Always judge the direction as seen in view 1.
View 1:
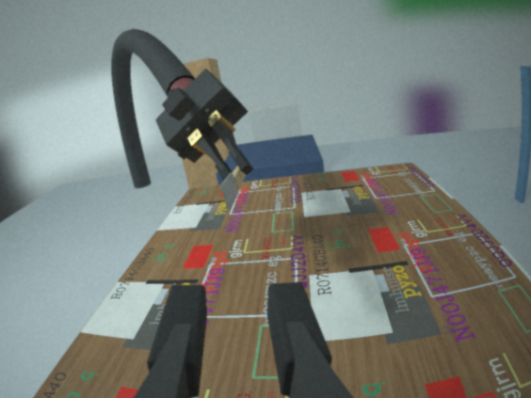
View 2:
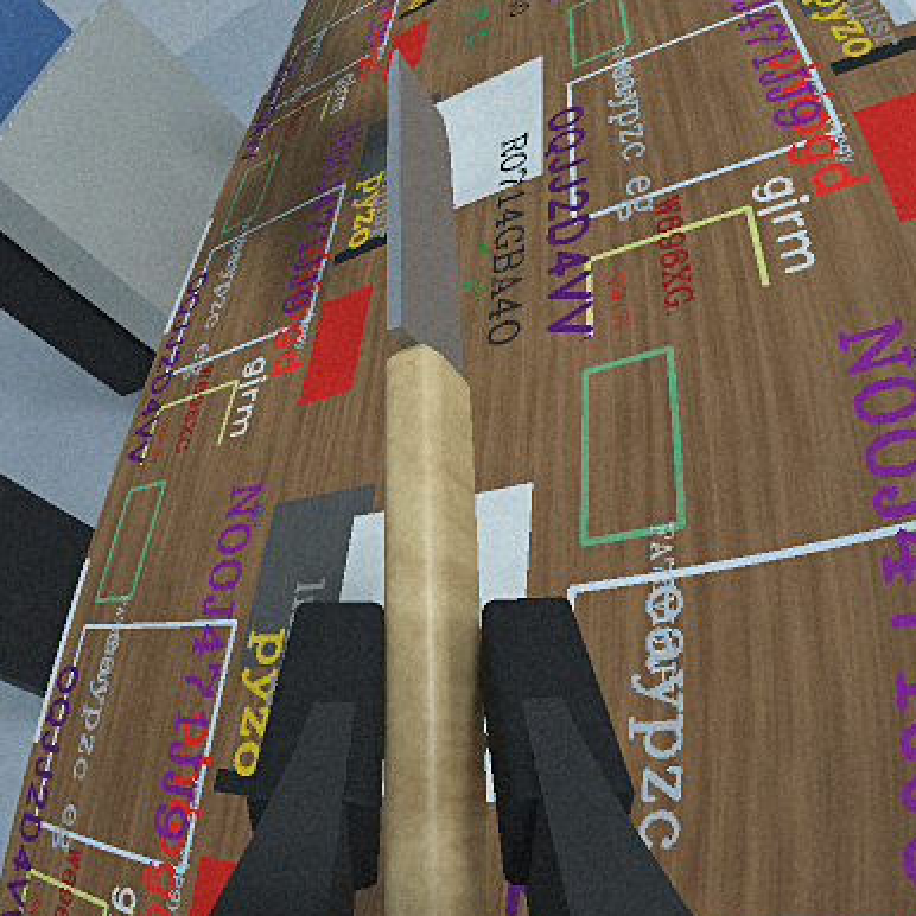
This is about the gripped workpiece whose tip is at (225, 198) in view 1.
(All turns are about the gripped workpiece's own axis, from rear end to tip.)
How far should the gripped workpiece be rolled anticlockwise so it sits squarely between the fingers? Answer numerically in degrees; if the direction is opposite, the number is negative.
+26
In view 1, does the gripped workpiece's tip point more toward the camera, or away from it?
toward
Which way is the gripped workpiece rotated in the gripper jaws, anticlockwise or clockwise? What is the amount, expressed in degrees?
clockwise, 26 degrees
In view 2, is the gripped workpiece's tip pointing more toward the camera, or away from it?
away
